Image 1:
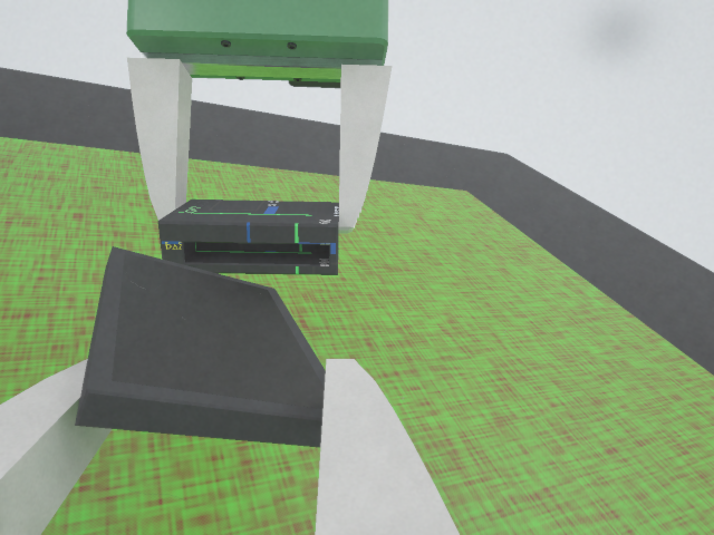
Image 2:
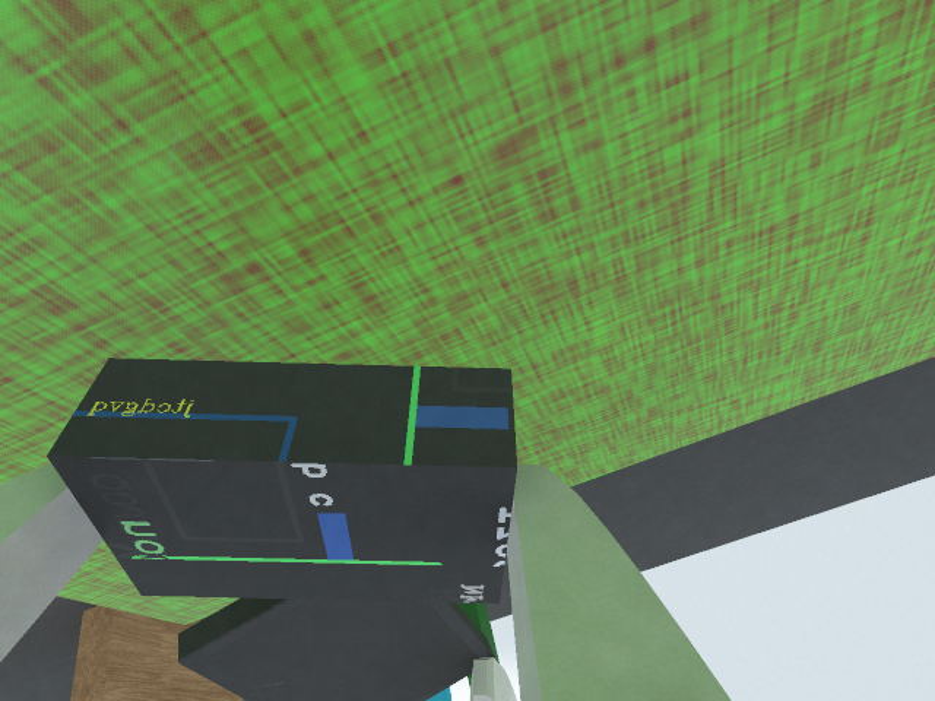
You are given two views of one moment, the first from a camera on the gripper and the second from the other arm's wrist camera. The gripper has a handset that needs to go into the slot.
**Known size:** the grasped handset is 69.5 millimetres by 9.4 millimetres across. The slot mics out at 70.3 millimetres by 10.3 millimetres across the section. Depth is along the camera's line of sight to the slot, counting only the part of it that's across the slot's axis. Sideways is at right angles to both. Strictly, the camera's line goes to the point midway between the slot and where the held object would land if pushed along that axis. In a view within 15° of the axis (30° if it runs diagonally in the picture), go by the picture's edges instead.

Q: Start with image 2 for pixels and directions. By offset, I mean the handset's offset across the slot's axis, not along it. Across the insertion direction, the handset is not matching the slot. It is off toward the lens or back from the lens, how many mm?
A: Back from the lens, 11.0 mm.
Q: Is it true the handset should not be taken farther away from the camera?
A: Yes
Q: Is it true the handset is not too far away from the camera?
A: No
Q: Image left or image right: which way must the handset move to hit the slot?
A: Image right
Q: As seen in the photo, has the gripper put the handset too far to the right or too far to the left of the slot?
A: It has put it too far to the left.
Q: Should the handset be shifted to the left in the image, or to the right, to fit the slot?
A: It should be shifted to the right.
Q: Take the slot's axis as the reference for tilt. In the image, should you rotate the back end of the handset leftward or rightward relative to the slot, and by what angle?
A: Leftward, 20°
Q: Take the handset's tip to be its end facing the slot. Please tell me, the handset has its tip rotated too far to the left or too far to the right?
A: Too far to the left.
